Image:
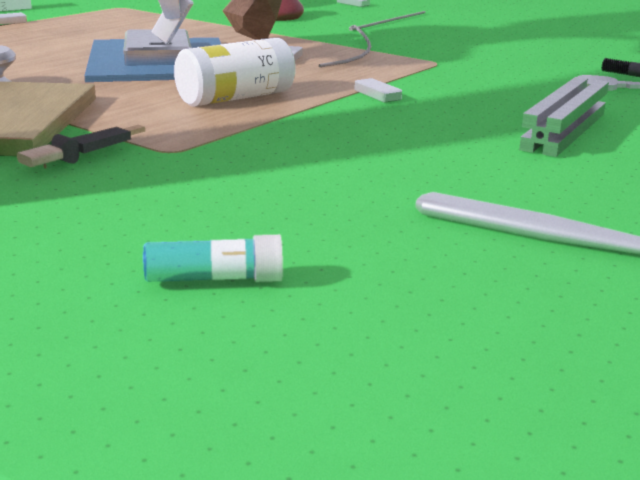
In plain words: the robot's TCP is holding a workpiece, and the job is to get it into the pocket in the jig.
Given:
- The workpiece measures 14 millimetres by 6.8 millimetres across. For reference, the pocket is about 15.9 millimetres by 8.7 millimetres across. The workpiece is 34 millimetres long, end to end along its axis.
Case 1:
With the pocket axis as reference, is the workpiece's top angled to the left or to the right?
Right

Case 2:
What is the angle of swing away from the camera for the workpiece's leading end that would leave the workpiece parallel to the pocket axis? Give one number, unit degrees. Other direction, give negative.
-10

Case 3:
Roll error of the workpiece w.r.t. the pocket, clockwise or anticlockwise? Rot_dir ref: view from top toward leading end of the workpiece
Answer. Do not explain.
Clockwise

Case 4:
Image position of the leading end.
(160, 38)

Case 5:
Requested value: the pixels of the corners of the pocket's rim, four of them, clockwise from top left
(149, 42), (172, 42), (172, 44), (149, 45)

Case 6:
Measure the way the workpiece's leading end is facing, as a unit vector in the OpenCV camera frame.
[-0.56, 0.73, 0.39]

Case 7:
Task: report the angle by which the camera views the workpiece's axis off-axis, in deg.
72

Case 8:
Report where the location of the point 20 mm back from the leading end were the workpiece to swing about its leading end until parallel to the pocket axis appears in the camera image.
(158, 8)

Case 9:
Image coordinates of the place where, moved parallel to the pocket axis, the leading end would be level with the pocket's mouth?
(160, 43)

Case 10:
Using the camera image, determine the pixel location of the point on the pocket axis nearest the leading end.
(160, 38)
